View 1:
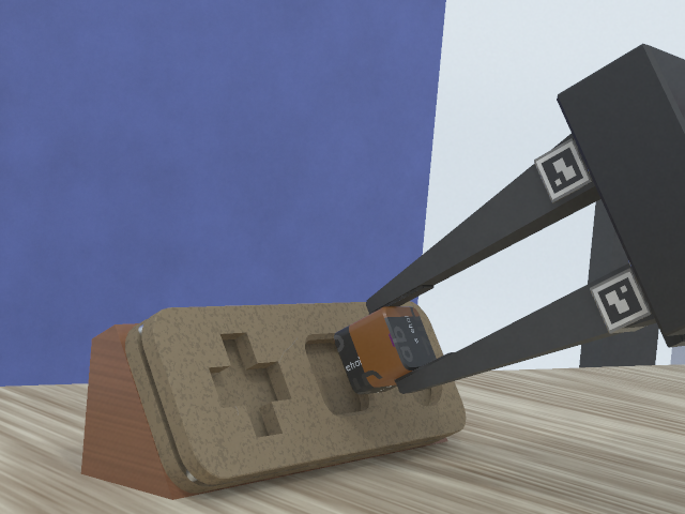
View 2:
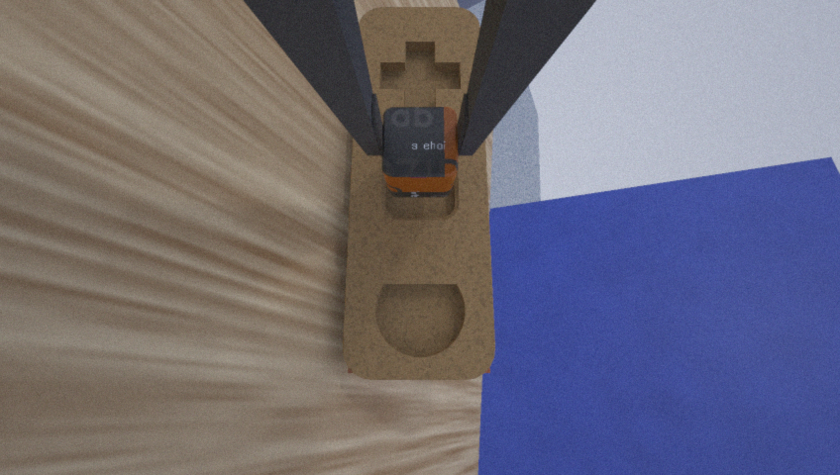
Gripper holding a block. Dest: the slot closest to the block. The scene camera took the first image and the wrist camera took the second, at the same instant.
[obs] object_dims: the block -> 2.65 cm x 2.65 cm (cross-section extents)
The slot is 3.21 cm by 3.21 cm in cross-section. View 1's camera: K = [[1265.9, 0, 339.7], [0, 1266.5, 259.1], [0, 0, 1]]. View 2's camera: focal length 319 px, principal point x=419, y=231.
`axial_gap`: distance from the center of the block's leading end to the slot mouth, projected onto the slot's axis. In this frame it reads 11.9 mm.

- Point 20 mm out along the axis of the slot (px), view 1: x=378, y=354
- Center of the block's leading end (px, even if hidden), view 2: x=420, y=168

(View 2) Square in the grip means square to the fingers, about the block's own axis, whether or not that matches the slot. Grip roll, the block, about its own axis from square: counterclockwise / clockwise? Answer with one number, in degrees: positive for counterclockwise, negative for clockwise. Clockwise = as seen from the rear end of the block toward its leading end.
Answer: 0

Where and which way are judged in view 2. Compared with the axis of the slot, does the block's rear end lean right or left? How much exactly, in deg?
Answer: 0°
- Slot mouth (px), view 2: x=420, y=183

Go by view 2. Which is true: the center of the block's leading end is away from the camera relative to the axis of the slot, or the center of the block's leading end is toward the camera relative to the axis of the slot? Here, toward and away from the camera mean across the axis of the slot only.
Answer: Away

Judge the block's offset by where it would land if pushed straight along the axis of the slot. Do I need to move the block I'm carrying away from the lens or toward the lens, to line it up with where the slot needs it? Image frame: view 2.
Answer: I need to move it toward the lens.
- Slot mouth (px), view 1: x=340, y=373
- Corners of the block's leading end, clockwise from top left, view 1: x=331, y=335, x=365, y=333, x=387, y=390, x=353, y=394
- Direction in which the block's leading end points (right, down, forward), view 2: [0.00, 0.18, 0.98]
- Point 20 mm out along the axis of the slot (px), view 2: x=420, y=165
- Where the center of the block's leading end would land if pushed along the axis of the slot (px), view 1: x=337, y=374
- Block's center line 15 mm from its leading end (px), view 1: x=389, y=348
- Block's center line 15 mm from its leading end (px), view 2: x=419, y=153
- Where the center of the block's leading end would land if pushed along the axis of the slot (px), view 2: x=420, y=178
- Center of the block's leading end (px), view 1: x=359, y=363
